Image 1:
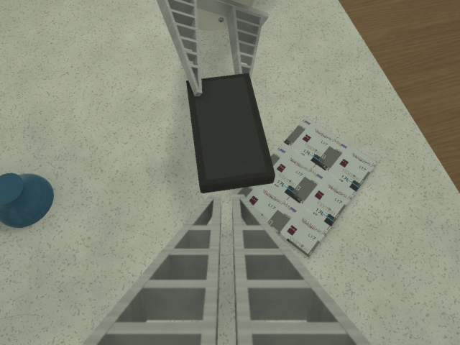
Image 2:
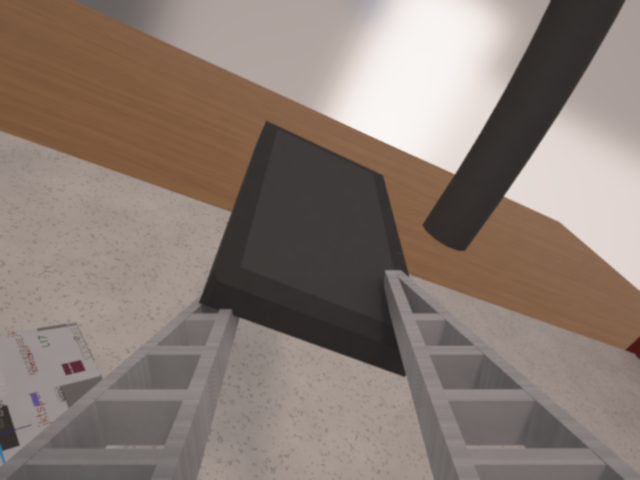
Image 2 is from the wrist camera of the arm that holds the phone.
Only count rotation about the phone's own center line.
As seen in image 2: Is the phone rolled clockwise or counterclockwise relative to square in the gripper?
Clockwise
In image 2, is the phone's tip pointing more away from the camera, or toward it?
Away
